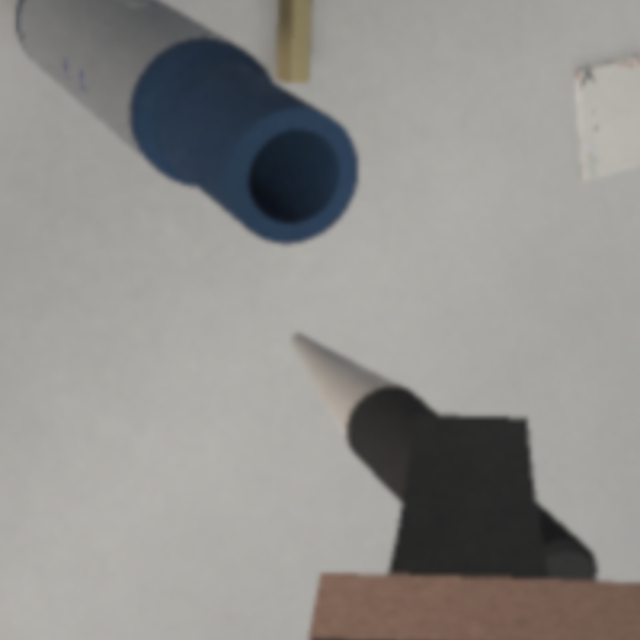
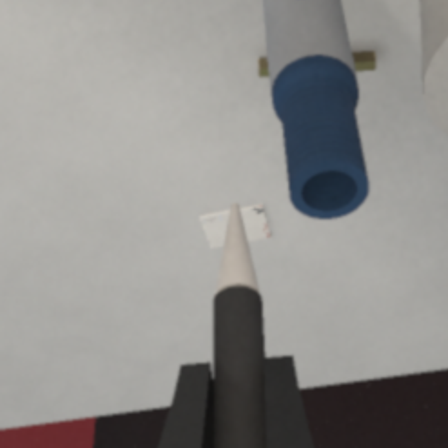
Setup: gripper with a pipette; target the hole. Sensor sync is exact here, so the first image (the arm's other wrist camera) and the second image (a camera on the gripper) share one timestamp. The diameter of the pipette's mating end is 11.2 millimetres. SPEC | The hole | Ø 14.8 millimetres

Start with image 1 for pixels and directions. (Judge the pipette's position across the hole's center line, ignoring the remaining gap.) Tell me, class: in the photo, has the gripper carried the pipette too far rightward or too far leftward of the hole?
It has carried it too far leftward.
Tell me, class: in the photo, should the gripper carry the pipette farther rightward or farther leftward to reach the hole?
It should carry it farther rightward.
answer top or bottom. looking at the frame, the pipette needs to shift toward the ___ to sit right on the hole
top
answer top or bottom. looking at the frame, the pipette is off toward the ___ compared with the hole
bottom
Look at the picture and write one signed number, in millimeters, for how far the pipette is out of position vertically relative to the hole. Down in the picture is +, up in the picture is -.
+25.0 mm
